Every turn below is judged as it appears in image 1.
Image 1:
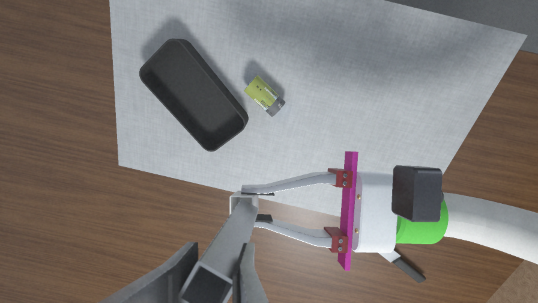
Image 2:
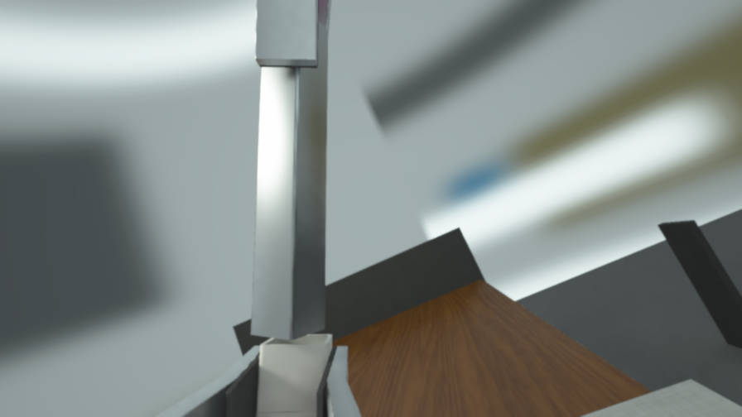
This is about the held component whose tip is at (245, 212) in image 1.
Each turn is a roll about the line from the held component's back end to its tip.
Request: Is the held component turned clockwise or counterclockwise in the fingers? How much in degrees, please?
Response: 30° clockwise
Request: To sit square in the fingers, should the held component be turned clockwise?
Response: No
